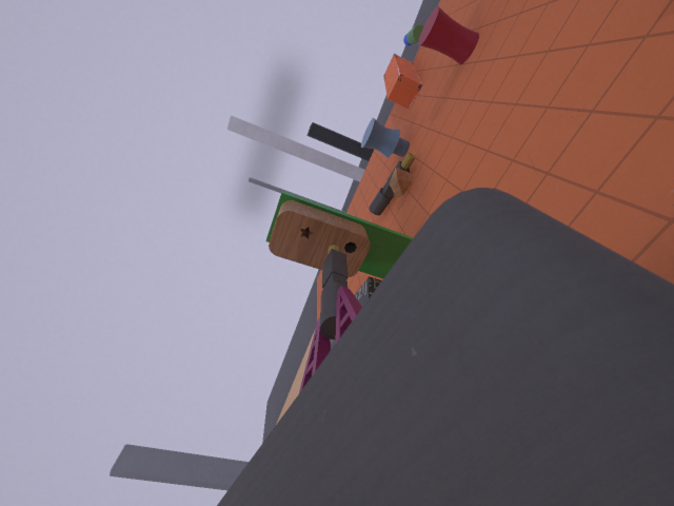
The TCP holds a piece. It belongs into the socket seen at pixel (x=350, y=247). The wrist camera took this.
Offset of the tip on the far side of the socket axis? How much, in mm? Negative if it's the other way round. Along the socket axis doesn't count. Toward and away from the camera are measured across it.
-3.4

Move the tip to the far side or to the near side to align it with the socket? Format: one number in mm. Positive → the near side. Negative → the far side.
-3.4

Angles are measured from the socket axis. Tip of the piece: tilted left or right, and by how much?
Right by 3°

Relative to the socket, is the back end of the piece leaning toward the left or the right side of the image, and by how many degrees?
Toward the left side, 3 degrees

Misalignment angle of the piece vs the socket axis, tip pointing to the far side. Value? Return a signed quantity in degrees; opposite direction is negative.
-3

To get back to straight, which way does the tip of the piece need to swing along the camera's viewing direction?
Away from the camera
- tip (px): (334, 249)
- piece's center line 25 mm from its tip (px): (334, 272)
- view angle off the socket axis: 28°
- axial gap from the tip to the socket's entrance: 5.0 mm
